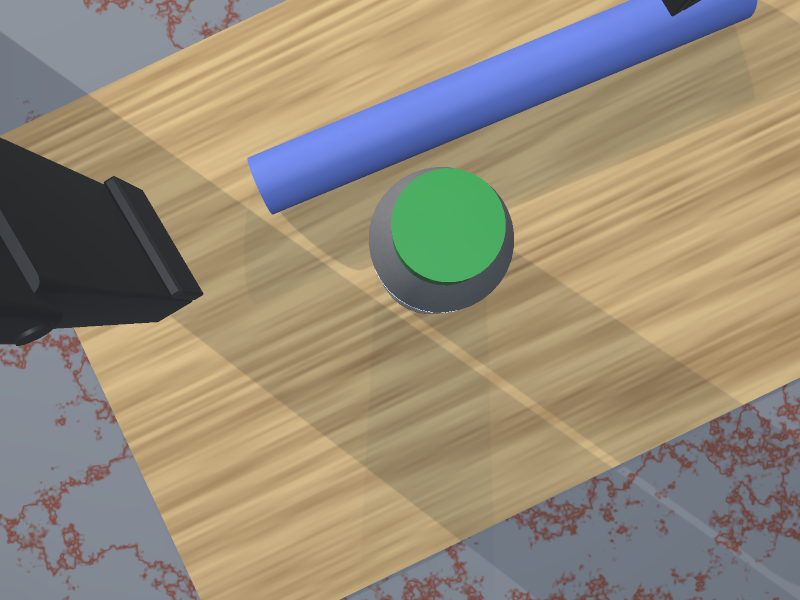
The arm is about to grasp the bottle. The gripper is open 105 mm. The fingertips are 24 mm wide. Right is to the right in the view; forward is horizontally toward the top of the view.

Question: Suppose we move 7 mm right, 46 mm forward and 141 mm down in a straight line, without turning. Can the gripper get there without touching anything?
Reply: No
